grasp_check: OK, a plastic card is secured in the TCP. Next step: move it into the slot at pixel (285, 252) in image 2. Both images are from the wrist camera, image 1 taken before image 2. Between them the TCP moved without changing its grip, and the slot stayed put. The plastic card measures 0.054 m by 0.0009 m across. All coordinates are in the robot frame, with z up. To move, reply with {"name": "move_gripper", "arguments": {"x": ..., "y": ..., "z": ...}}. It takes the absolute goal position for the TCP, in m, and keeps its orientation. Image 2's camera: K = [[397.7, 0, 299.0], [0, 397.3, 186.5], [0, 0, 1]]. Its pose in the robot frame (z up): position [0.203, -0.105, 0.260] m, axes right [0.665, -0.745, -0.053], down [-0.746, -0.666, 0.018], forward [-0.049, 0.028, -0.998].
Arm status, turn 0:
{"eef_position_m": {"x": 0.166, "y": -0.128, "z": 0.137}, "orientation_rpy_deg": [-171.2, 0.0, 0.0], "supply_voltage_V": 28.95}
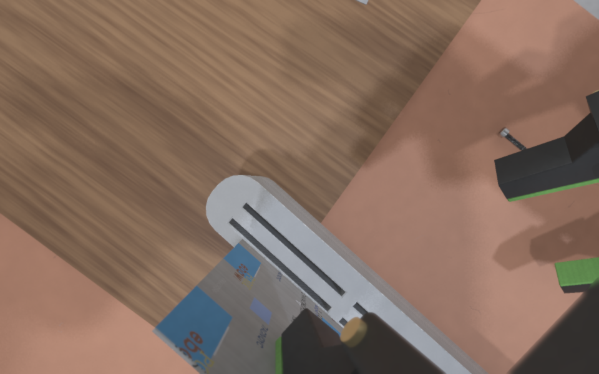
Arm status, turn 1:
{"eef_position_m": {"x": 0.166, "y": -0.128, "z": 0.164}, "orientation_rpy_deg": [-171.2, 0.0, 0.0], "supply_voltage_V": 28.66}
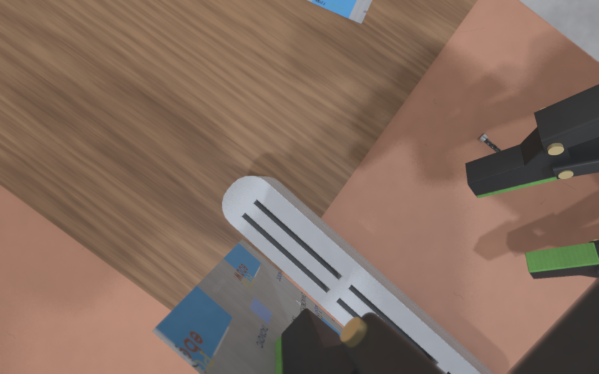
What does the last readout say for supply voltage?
28.66 V
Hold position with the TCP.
{"name": "move_gripper", "arguments": {"x": 0.166, "y": -0.128, "z": 0.164}}
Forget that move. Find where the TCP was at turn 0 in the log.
{"x": 0.166, "y": -0.128, "z": 0.137}
